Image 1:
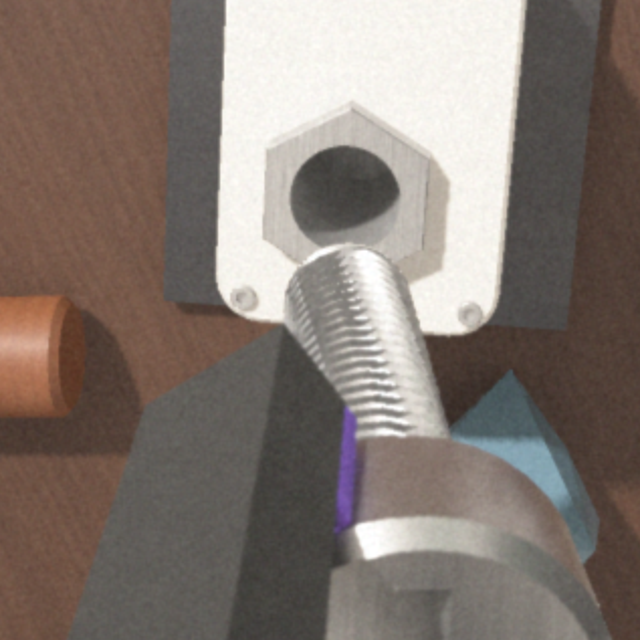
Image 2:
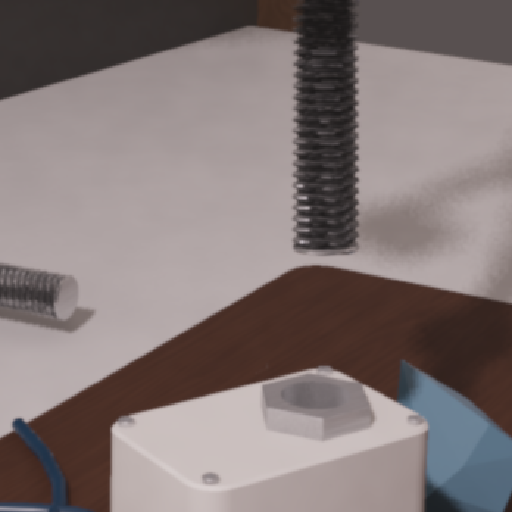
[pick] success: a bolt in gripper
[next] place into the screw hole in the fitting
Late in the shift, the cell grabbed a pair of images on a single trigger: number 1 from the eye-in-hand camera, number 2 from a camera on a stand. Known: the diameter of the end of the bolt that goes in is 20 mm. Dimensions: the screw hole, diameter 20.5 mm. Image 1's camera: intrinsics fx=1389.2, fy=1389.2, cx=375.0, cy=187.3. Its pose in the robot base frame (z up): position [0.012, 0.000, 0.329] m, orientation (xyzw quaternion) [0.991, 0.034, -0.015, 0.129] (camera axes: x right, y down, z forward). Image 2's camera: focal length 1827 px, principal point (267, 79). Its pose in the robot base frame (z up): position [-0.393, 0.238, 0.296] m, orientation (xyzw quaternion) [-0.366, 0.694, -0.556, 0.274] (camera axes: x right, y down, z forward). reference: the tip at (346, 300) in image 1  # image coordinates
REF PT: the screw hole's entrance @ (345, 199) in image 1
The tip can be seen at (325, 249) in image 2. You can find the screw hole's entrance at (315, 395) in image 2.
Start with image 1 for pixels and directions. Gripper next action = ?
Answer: Tilt the bolt's back end 8° left and 2° to the near side, pivoting on its tip. Move the bolt 3.6 mm left and 3.8 mm to the near side. Then push it straight in.
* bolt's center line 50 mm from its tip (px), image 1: (373, 463)
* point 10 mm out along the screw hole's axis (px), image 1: (341, 214)
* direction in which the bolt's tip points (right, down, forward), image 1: [-0.08, -0.32, 0.94]
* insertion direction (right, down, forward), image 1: [0.04, -0.25, 0.97]
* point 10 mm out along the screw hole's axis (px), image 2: (316, 363)
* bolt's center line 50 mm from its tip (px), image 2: (326, 77)
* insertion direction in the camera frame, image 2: [-0.03, 0.97, 0.23]
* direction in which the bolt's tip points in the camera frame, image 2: [0.00, 1.00, 0.10]
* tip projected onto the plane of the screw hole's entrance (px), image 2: (320, 388)
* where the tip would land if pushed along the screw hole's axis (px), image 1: (360, 222)
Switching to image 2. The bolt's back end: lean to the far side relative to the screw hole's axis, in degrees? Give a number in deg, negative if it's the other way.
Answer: +8
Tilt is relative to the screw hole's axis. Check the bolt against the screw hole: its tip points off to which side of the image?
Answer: Right
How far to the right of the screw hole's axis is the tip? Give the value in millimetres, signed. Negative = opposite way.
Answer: +1.4
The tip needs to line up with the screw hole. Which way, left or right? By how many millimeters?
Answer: left, 1.4 mm
